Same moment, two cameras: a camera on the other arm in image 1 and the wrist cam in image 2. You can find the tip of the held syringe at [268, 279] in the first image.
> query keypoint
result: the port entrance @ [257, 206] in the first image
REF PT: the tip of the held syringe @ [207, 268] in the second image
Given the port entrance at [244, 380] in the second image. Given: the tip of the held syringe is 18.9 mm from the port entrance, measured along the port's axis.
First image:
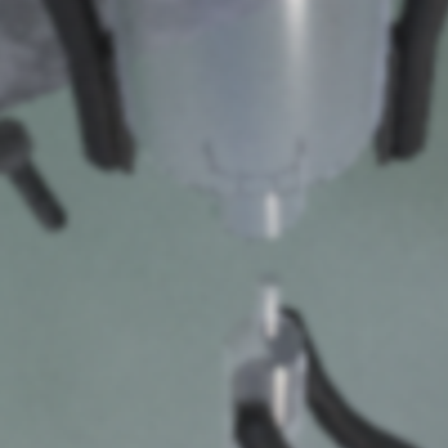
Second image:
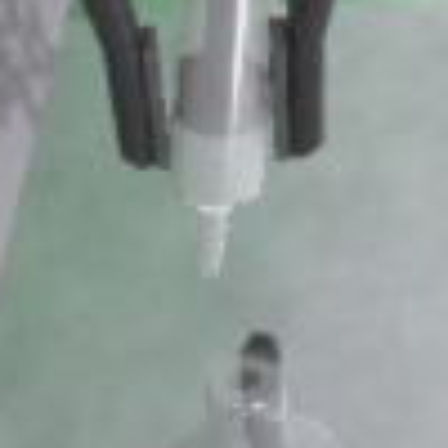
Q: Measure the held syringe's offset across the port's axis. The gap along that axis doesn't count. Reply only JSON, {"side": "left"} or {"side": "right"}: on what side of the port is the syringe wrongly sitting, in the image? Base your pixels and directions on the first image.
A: {"side": "right"}

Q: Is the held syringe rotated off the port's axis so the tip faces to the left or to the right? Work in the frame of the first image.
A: Right

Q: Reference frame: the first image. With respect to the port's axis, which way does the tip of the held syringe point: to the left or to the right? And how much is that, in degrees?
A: 3 degrees right

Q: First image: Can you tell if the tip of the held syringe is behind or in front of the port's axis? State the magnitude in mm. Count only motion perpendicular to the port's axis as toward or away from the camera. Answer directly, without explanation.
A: 3.4 mm behind

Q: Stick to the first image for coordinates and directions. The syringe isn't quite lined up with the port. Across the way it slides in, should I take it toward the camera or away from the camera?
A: toward

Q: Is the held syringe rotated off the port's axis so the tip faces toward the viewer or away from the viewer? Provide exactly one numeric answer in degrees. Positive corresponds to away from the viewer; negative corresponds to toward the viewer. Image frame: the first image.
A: 7

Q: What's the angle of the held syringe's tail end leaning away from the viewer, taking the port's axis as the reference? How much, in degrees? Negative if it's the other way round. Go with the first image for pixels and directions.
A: -7
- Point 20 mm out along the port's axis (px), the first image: [260, 305]
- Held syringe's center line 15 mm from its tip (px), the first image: [265, 354]
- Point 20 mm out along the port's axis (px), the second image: [236, 257]
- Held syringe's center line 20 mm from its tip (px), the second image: [217, 126]
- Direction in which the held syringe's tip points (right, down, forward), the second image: [-0.09, 0.81, 0.59]
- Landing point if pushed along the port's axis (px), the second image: [217, 383]
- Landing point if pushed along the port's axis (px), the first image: [266, 185]
